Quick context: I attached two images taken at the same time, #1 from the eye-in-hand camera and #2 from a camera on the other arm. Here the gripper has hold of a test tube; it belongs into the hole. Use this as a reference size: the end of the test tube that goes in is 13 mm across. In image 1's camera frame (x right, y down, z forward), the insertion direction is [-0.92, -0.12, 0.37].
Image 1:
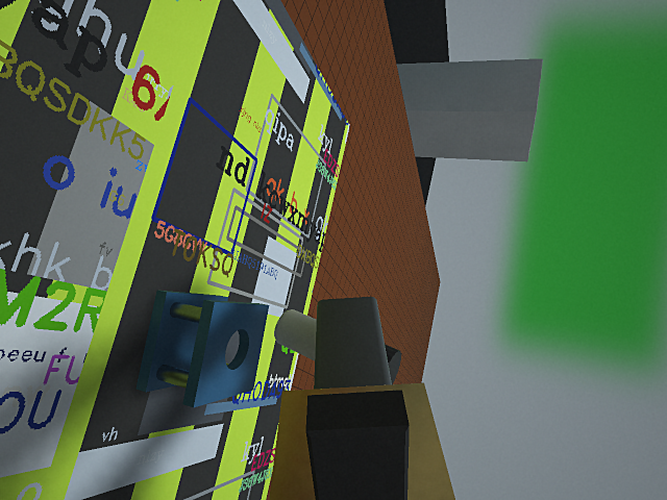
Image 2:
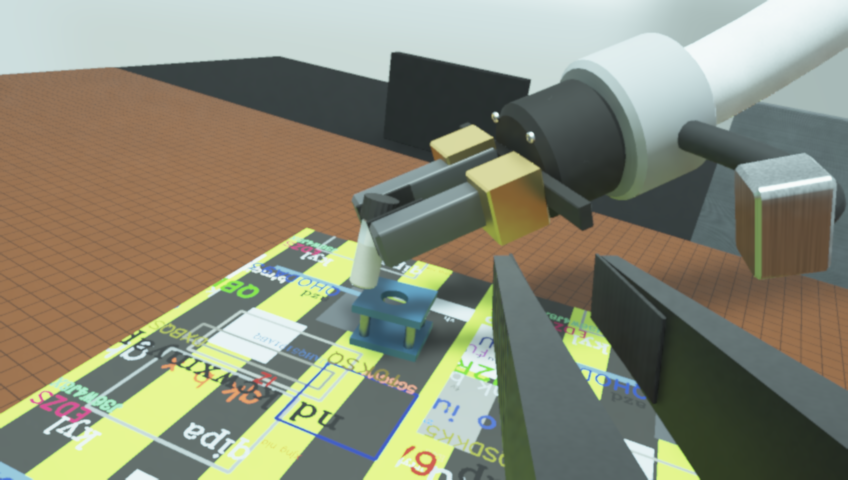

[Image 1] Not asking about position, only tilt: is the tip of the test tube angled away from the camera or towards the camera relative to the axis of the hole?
away
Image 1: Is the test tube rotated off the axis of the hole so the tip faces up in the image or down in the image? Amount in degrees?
up, 11°
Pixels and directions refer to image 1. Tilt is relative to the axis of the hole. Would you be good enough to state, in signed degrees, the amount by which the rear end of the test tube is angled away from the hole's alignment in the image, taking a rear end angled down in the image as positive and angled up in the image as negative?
+11°
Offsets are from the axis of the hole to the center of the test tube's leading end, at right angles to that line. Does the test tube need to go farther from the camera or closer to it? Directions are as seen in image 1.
Closer to the camera, by 11.8 mm.
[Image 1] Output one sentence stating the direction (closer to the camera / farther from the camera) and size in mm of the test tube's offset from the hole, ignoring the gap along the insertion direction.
The test tube is 11.8 mm farther from the camera.
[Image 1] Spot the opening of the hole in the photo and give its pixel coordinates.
(237, 349)
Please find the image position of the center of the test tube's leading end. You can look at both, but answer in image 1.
(284, 325)
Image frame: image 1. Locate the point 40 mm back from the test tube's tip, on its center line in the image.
(384, 372)
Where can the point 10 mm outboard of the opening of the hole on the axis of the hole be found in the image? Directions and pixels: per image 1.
(263, 355)
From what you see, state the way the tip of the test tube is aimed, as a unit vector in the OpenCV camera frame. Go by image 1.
[-0.85, -0.29, 0.44]
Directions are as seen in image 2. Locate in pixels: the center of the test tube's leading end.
(362, 283)
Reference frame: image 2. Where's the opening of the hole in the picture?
(394, 297)
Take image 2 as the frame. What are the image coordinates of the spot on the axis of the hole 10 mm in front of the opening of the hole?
(396, 279)
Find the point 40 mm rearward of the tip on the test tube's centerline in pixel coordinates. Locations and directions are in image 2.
(381, 202)
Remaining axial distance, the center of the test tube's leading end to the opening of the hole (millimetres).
8.9 mm
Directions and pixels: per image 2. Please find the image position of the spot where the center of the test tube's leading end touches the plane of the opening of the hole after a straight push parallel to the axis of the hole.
(361, 300)
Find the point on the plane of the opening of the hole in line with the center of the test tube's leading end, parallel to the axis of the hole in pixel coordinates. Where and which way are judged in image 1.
(263, 320)
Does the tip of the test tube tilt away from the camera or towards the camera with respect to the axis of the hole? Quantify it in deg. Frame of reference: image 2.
towards, 9°
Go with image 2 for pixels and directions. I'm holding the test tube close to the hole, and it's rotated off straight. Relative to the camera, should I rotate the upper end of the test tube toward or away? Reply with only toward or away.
toward
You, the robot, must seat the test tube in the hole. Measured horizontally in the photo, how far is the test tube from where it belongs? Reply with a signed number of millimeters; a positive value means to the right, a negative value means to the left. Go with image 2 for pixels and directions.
-15.6 mm
